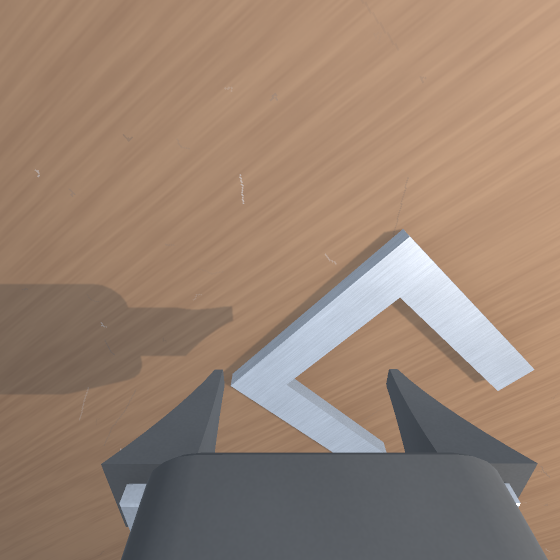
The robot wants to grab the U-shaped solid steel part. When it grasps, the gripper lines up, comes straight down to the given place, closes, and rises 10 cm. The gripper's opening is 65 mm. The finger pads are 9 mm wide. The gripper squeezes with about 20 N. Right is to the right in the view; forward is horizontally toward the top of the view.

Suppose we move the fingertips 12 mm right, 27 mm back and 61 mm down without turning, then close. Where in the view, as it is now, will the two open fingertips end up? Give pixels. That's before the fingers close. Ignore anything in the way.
[261, 336] and [372, 335]

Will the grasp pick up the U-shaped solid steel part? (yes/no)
no

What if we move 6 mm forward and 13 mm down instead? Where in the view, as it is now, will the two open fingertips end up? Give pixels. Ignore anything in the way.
[227, 343] and [380, 342]

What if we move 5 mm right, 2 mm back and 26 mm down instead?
[242, 340] and [381, 340]

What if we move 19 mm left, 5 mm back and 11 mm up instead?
[170, 408] and [343, 408]

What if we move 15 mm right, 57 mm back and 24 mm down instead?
[266, 424] and [388, 423]

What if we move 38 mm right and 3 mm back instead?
[318, 382] and [480, 382]

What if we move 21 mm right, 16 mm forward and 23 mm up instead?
[275, 391] and [479, 391]

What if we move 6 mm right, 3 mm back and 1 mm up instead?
[239, 384] and [402, 384]

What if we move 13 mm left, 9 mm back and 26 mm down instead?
[205, 350] and [342, 350]
